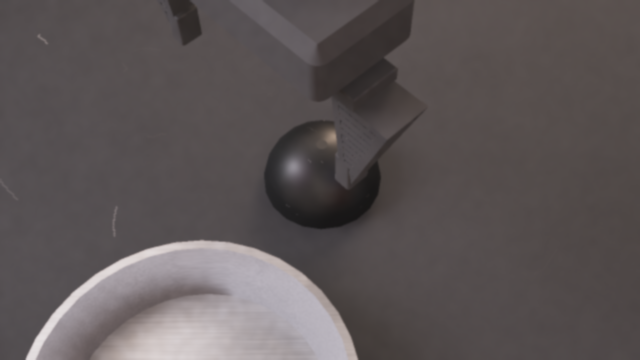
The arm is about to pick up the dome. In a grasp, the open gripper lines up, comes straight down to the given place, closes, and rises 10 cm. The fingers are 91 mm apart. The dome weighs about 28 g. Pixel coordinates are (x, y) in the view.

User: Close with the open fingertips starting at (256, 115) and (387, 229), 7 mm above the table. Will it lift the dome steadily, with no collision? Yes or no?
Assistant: Yes

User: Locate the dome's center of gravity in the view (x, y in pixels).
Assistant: (322, 166)
